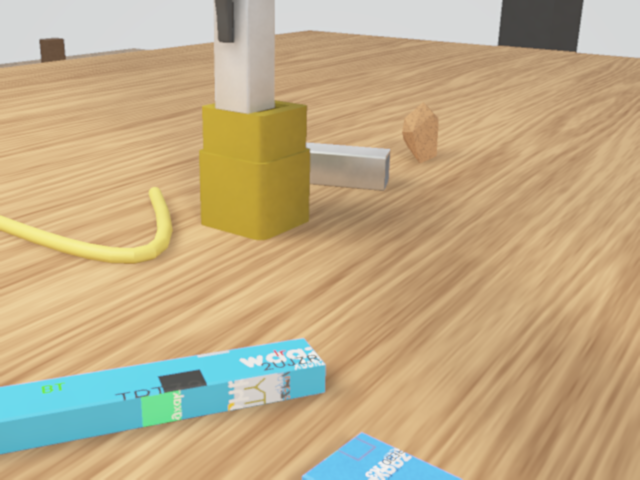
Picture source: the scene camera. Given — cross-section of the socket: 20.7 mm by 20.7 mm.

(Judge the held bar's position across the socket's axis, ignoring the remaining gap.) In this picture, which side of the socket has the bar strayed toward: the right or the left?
It has strayed toward the left.
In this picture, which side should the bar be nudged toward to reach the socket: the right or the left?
It should be nudged toward the right.
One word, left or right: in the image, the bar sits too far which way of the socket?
left
